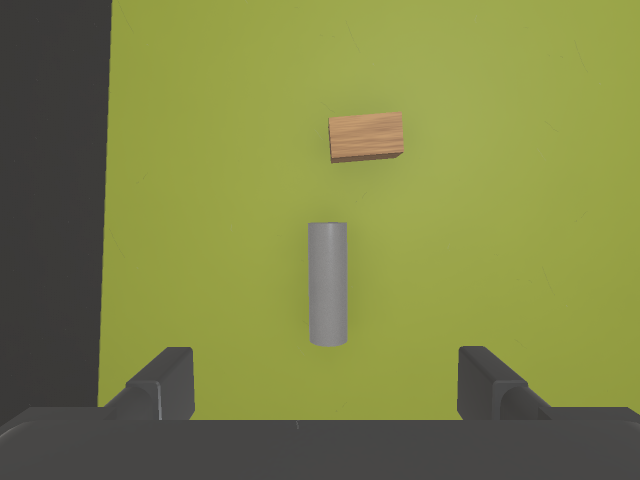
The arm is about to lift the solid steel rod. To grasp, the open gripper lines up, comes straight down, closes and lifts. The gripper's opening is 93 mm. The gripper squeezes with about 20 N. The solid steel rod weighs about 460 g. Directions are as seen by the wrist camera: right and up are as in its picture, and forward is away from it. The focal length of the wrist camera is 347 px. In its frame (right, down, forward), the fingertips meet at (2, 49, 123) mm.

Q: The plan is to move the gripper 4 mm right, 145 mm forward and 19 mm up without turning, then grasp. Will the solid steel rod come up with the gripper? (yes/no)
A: yes
